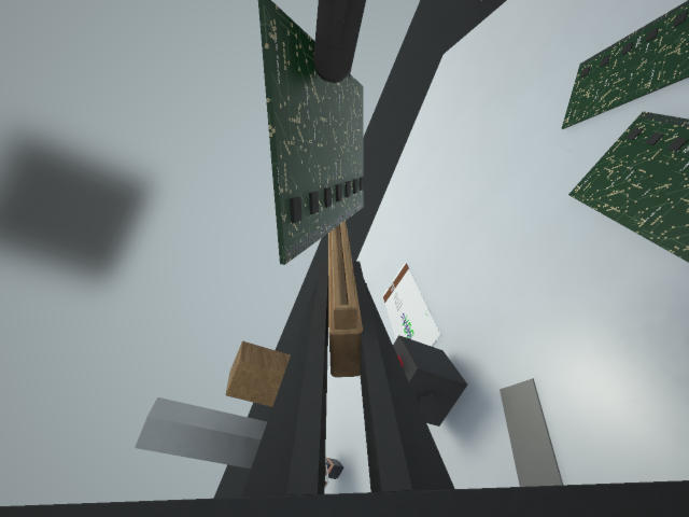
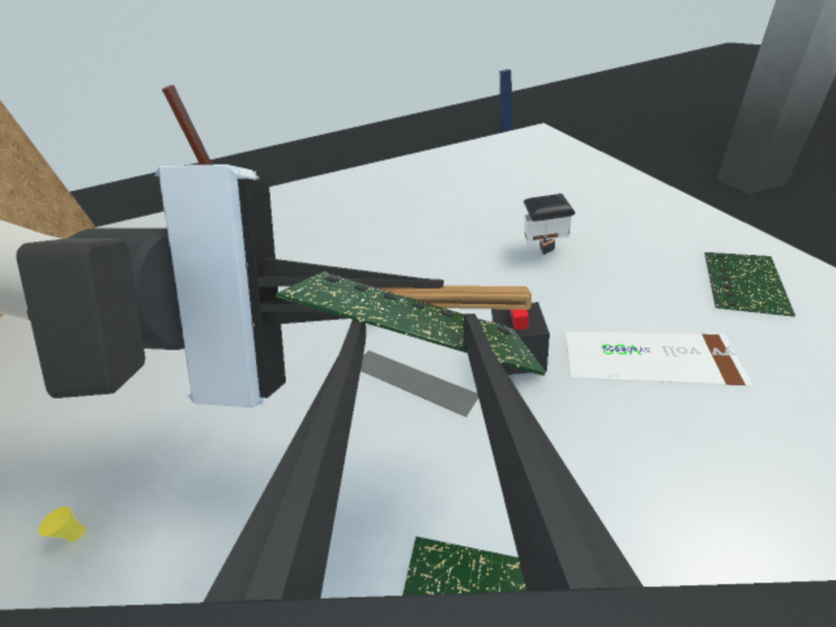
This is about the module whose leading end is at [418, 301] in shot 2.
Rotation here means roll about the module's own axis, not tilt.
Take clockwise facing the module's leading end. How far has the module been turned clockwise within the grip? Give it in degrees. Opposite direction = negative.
-18
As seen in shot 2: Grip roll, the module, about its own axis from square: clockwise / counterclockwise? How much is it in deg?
Clockwise, 18 degrees
